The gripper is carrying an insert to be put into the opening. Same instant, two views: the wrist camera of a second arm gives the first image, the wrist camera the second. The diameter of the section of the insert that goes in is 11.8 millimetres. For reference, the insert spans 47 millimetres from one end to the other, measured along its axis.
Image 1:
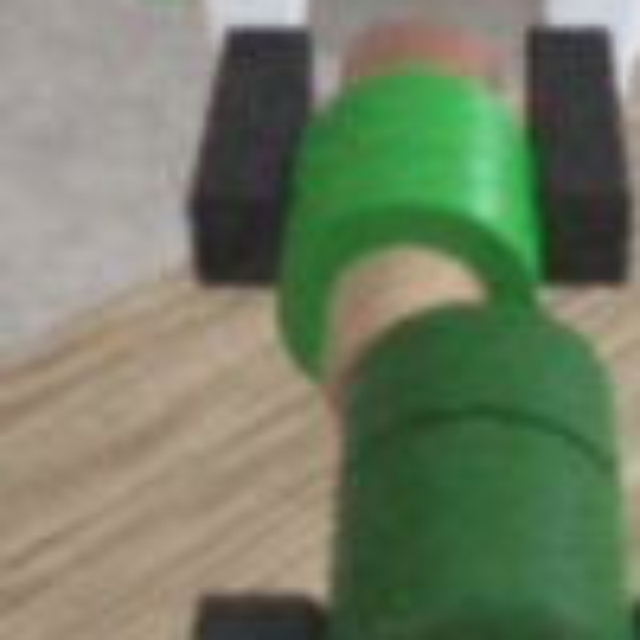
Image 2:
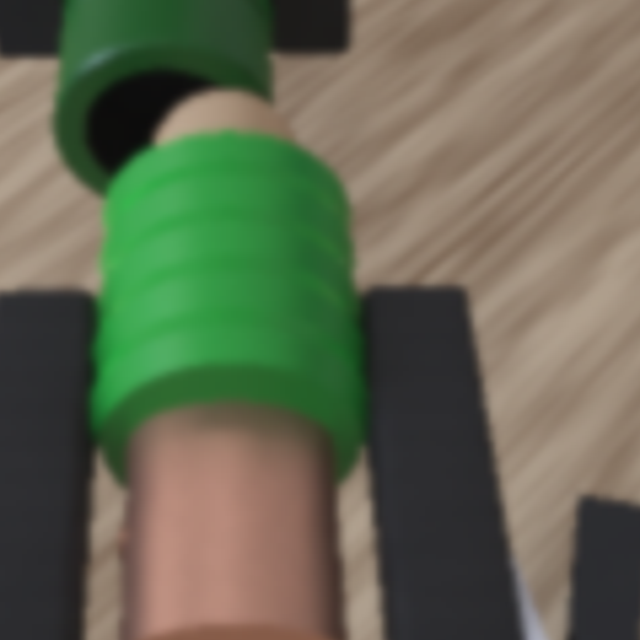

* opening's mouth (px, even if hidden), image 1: (478, 401)
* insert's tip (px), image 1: (403, 398)
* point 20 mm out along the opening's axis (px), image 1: (478, 227)
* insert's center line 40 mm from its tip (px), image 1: (417, 108)
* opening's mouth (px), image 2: (163, 133)
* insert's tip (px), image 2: (226, 136)
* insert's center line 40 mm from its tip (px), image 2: (232, 560)
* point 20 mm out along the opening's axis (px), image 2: (157, 305)
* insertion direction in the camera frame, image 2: [0.01, -0.62, 0.79]
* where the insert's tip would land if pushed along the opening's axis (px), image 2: (226, 133)
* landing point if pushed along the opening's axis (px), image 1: (403, 402)

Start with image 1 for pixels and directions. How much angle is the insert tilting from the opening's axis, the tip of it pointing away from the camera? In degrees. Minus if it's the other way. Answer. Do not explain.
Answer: -3

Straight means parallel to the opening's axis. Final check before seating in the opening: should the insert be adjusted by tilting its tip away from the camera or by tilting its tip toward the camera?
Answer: It should be adjusted by tilting its tip 3° away from the camera.
